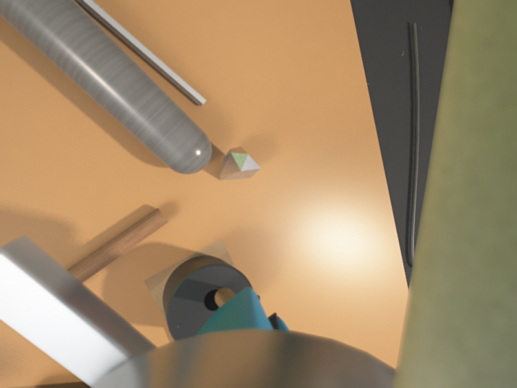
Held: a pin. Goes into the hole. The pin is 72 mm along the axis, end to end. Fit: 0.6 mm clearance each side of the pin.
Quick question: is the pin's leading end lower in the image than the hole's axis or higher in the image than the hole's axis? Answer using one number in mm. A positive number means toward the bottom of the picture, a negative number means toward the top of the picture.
-1.1
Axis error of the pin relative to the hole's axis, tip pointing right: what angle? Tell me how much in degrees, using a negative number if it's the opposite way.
0.0
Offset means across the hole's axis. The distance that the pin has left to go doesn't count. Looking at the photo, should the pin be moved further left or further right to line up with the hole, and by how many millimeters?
Further left, 4.5 mm
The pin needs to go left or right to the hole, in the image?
Left
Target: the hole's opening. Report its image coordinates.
(214, 300)
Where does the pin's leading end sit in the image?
(223, 296)
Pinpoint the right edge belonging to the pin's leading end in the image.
(232, 295)
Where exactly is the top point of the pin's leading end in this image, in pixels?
(223, 287)
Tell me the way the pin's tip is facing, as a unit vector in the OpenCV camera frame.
[-0.38, 0.03, 0.93]
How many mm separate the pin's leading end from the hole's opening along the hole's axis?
0.2 mm
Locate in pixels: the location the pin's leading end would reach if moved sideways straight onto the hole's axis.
(214, 300)
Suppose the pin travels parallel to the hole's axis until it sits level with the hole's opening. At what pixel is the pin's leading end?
(223, 296)
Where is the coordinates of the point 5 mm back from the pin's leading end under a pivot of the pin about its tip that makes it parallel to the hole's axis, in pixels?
(226, 300)
